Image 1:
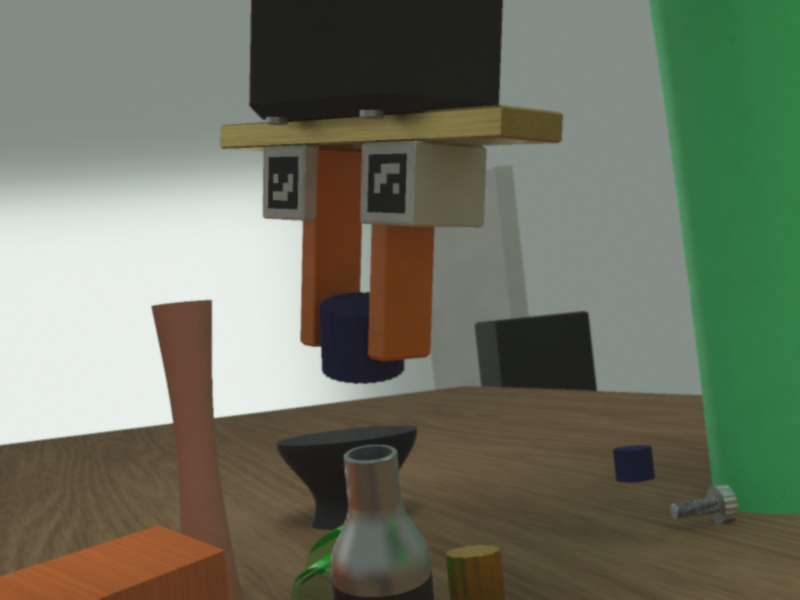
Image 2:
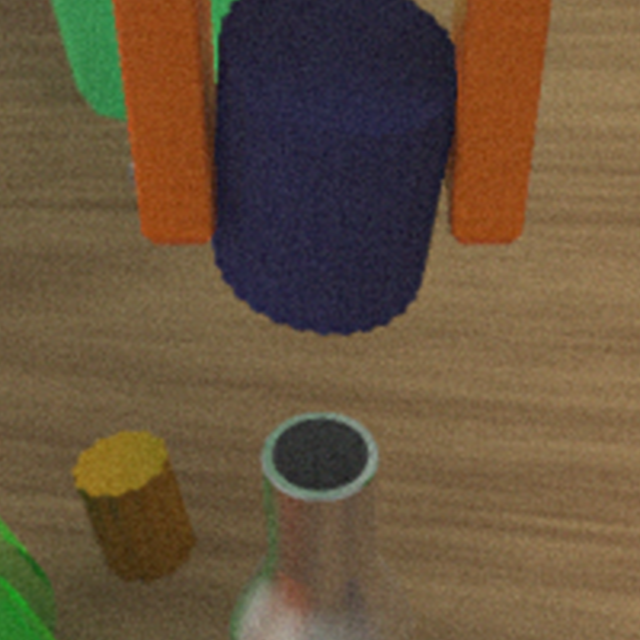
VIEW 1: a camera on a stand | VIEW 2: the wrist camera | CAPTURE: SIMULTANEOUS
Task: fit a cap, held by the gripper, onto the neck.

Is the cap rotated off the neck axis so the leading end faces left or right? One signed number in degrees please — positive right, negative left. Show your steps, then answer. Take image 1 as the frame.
Leading end at x=363, y=369
10 mm back along its center line: x=362, y=327
If it were straight, that would be at x=359, y=326
The difference has a component of 3.1 px right
At about 4.42 px/mm, that's 3.1 / 4.42 = 0.7 mm
Its back end leans asin(0.7 / 10) = 4° that way, so its leading end points left
Final answer: -4

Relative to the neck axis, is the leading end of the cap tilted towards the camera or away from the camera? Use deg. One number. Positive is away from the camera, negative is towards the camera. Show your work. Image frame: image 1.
Leading end at x=363, y=369
10 mm back along its center line: x=362, y=327
If it were straight, that would be at x=359, y=326
The difference has a component of 1.0 px towards the camera
At about 0.9 px/mm, that's 1.0 / 0.9 = 1.1 mm
Its back end leans asin(1.1 / 10) = 6° that way, so its leading end points away from the camera
Final answer: 6

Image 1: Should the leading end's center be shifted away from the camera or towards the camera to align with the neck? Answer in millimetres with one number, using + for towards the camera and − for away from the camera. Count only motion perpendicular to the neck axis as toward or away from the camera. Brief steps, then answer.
Image 1: leading end at x=363, y=369, neck at x=370, y=453
Image 2: leading end at x=318, y=257, neck at x=320, y=454
Let g be the gap along the axis, d the offset away from image 1's camera, and s the offset to the right in image 1
s ≈ 0.2 mm
In image 1 it looks 19.1 mm out along the axis: 0.95 g + 0.32 d = 19.1
In image 2 it looks 0.0 mm across the axis (right is positive): -0.79 d + 0.62 s = 0.0
Solving: g = 20.1 mm, d = 0.2 mm
Final answer: 0.2

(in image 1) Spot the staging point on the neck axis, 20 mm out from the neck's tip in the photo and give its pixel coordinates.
x=362, y=369

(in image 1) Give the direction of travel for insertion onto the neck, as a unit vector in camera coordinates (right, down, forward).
[0.08, 0.98, 0.18]

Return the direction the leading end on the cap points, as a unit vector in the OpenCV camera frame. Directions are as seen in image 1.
[0.01, 0.96, 0.29]

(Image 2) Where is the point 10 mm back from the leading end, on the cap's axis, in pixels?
x=333, y=132

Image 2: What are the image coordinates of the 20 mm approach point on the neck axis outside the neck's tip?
x=318, y=259

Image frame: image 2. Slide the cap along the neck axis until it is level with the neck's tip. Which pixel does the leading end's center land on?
x=320, y=453

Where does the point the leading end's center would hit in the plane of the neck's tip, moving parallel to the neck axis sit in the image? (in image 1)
x=370, y=453

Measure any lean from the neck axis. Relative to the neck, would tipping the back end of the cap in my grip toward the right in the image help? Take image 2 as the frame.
No
